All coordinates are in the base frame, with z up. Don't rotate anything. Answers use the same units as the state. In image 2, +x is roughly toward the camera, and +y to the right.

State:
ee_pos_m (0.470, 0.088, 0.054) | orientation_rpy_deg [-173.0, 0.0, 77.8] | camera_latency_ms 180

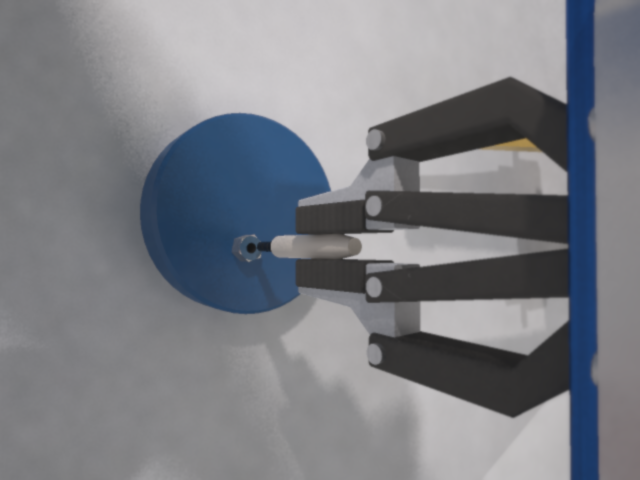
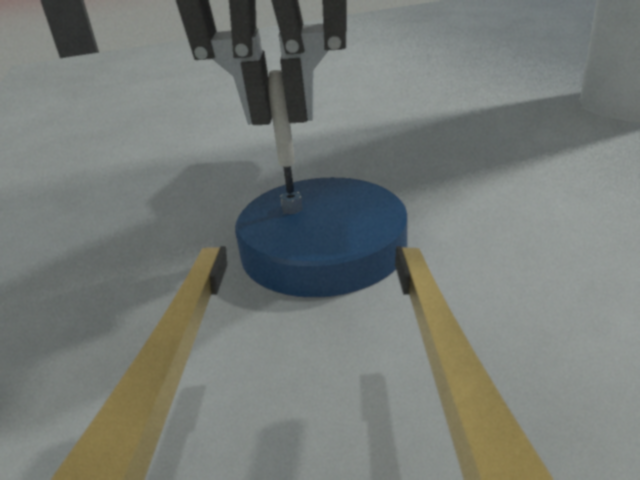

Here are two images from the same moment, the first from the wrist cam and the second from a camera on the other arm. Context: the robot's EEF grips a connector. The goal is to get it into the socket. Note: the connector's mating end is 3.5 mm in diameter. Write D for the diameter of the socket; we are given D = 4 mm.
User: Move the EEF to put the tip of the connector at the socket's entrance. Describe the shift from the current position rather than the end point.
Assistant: (-0.002, 0.000, -0.003)
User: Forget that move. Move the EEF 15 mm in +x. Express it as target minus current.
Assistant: (0.015, 0.000, 0.000)
